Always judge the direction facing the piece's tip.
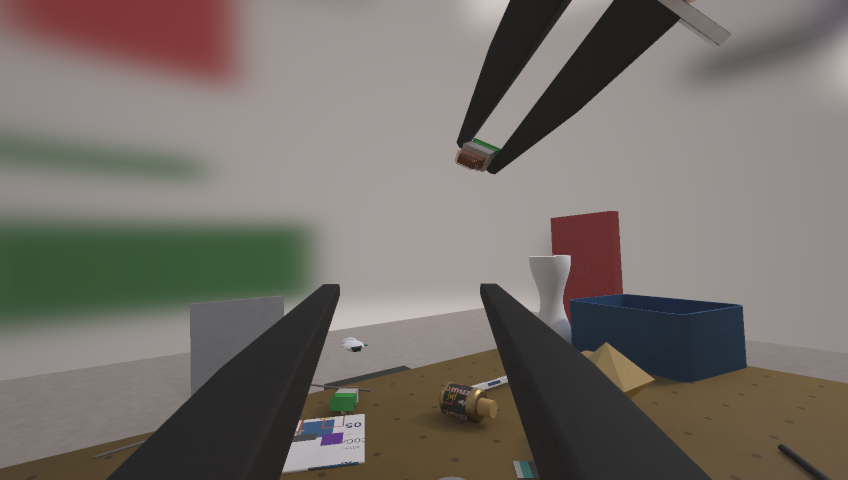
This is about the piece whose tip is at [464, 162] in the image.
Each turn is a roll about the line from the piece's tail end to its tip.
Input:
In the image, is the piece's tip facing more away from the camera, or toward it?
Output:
Toward
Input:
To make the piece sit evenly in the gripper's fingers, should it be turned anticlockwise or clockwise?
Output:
Clockwise
